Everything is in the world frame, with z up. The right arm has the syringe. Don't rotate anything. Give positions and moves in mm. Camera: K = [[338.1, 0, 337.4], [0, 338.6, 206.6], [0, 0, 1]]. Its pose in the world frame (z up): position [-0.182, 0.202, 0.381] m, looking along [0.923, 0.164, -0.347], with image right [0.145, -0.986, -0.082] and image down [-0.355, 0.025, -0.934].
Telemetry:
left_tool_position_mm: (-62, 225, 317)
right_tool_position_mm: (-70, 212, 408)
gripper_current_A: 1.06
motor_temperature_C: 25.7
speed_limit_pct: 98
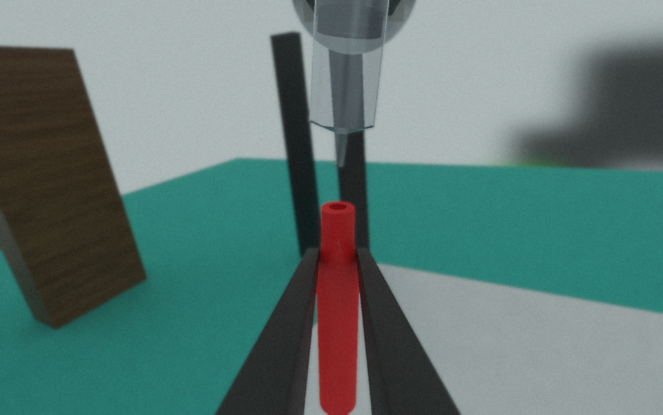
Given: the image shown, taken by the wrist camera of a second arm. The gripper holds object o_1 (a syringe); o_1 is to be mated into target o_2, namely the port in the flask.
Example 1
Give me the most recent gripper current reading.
1.06 A

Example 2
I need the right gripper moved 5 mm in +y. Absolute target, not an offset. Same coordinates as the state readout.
(-70, 217, 408)

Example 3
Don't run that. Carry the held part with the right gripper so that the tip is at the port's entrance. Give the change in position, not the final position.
(5, 2, -17)
